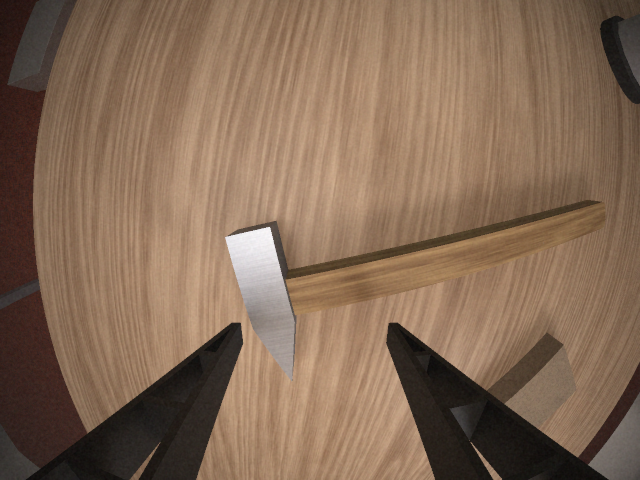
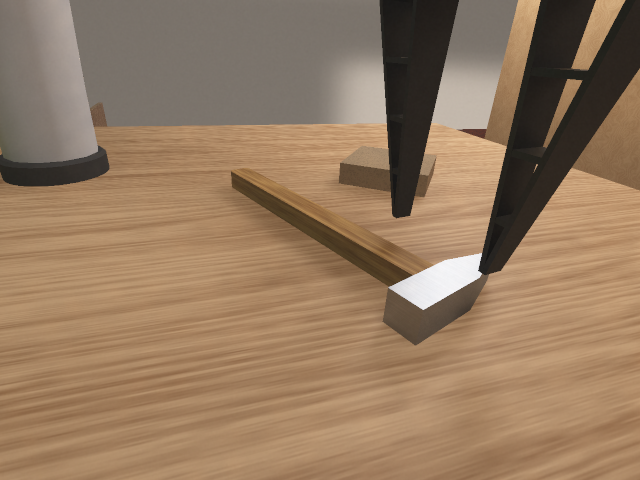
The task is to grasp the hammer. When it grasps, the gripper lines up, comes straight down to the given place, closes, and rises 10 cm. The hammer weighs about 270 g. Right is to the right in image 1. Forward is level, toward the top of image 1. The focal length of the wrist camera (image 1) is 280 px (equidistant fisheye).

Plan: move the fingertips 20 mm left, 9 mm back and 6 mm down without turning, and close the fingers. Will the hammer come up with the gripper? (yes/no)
no

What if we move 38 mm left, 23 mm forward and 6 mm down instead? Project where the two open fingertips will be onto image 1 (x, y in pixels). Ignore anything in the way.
(168, 279) and (304, 283)

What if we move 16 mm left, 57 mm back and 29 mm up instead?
(216, 453) and (353, 460)

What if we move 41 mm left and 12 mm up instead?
(153, 338) and (296, 350)
